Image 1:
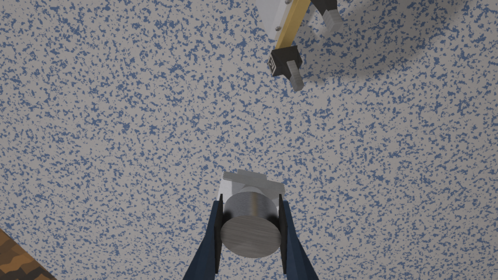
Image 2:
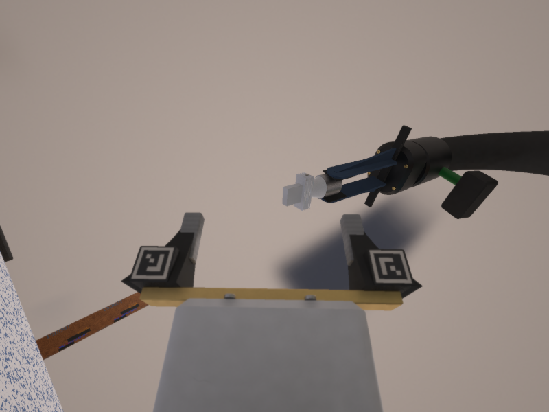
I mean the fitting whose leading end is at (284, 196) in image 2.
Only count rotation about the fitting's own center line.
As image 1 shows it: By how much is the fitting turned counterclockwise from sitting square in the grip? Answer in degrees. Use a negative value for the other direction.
-12

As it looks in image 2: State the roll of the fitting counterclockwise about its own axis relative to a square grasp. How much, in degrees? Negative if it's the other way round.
12

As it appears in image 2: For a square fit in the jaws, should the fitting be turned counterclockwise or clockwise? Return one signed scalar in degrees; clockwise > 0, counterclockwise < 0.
12

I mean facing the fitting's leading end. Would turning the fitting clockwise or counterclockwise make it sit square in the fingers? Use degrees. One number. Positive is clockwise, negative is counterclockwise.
12
